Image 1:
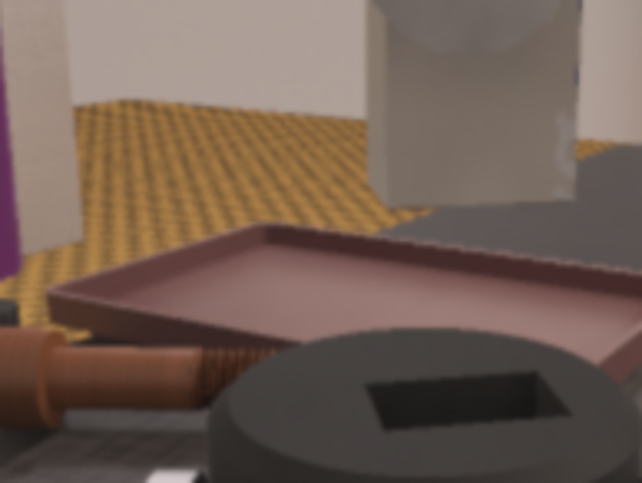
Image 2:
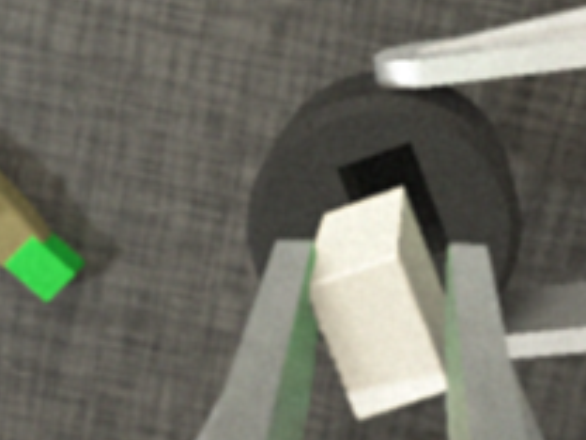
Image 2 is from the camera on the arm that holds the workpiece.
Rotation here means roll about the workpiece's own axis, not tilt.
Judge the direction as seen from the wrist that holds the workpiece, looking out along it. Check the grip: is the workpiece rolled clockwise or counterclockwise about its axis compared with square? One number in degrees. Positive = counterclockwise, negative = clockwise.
21.7
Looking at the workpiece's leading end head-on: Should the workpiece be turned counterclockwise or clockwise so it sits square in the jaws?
Counterclockwise
